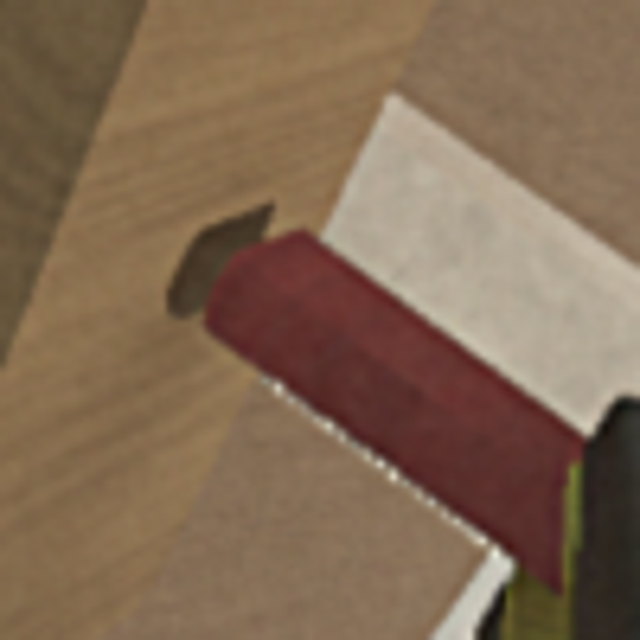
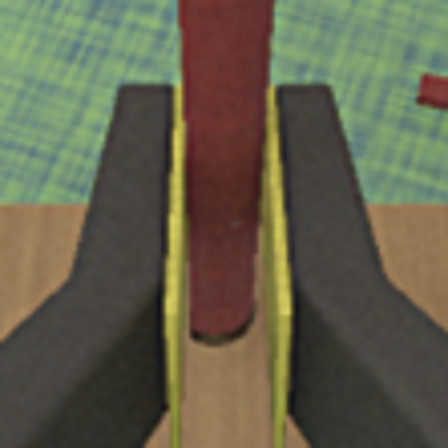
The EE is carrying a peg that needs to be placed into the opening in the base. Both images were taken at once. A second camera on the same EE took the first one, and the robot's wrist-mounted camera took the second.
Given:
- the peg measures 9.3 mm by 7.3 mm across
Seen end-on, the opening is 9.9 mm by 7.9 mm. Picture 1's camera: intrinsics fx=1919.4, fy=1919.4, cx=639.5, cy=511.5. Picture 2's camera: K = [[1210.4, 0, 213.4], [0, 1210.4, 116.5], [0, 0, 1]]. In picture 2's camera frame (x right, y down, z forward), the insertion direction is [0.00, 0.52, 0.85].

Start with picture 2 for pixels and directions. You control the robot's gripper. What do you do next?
It's lined up and straight, so guide it straight in.
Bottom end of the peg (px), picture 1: [253, 273]
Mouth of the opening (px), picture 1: [221, 253]
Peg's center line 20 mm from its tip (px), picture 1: [513, 465]
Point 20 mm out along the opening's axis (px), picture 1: [480, 444]
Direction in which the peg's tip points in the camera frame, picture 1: [-0.80, -0.59, 0.12]
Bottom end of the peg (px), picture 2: [214, 296]
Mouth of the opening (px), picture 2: [214, 306]
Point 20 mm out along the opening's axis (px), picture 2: [214, 232]
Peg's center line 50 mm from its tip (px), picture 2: [214, 54]
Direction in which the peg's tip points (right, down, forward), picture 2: [0.00, 0.52, 0.85]
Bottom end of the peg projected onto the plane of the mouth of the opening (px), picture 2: [214, 304]
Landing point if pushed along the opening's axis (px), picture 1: [224, 251]
